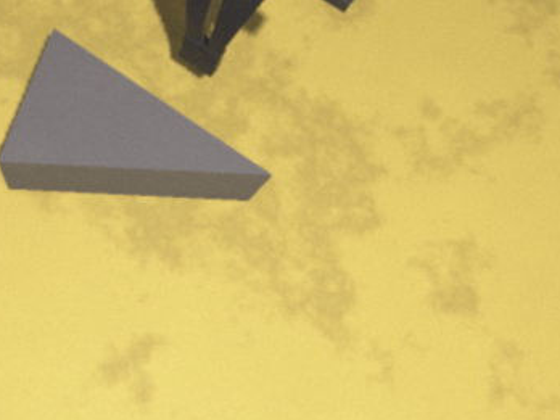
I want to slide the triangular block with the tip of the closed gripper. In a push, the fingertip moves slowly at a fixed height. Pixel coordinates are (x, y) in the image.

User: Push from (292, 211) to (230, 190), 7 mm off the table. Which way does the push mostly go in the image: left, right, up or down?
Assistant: left

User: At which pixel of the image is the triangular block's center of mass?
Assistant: (104, 136)

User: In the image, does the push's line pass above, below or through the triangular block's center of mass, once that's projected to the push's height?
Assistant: Through it

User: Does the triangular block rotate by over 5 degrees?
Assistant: No
